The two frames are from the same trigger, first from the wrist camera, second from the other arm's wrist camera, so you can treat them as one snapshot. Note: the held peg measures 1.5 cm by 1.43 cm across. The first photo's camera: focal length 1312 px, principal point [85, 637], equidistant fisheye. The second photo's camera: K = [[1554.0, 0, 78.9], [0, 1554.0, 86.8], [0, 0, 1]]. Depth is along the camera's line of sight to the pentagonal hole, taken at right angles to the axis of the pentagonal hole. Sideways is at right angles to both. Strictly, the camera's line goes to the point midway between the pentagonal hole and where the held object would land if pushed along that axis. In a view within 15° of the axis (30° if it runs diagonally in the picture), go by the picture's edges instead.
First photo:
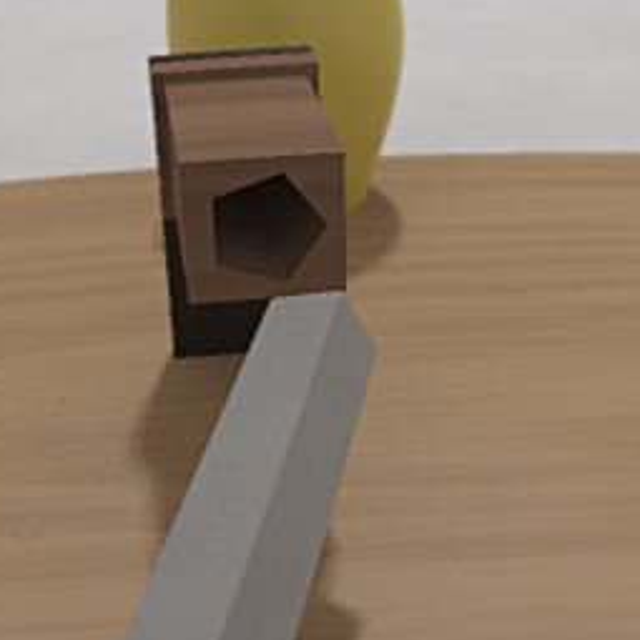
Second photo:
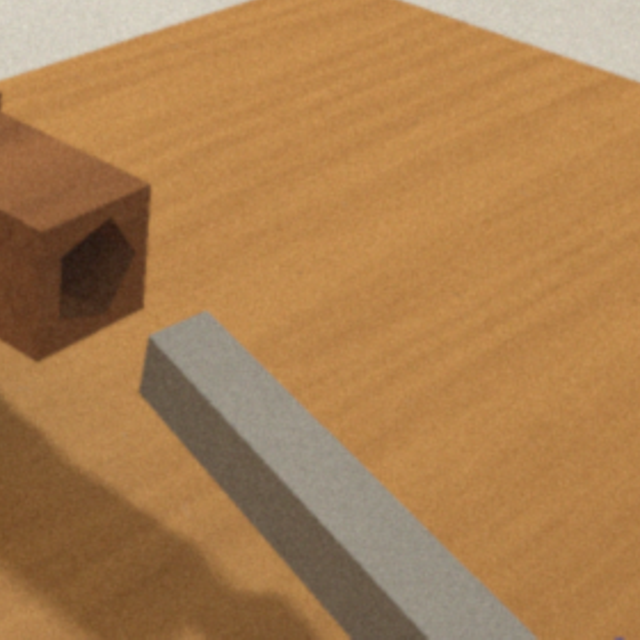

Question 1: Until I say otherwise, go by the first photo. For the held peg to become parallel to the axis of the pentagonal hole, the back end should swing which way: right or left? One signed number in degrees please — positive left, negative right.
-17.9
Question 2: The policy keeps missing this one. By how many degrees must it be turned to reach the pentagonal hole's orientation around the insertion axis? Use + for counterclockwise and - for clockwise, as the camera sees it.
6.1°
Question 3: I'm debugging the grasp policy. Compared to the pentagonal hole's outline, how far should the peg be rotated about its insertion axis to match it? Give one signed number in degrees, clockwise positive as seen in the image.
-6.1°
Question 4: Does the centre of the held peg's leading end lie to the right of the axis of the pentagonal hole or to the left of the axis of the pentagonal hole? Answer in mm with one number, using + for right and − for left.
2.4
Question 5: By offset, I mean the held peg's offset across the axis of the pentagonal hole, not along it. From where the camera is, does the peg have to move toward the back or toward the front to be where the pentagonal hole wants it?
front
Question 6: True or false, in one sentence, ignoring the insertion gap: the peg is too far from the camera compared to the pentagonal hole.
True, it is too far from the camera.
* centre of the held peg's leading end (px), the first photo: [317, 338]
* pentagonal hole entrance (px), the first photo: [265, 229]
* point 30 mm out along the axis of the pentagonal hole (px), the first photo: [296, 334]
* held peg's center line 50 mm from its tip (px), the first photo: [229, 582]
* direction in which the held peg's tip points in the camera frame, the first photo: [0.31, -0.66, 0.68]
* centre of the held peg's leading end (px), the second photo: [182, 358]
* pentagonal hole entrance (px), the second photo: [94, 272]
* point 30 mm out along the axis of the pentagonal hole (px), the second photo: [258, 362]
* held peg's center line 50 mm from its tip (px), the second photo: [397, 588]
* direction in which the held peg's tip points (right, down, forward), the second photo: [-0.44, -0.38, 0.81]
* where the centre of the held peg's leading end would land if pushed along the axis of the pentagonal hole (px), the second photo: [115, 320]
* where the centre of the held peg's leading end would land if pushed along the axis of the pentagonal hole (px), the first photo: [303, 292]
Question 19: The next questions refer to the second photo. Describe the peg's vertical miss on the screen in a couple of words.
Too far down
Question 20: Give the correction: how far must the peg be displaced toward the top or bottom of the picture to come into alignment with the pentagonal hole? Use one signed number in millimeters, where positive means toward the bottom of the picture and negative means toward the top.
-4.5 mm
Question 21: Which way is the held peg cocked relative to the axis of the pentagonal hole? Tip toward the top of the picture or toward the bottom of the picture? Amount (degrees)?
up, 12.0 deg
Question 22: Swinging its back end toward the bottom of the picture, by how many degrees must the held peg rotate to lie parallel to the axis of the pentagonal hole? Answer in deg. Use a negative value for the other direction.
-12.0
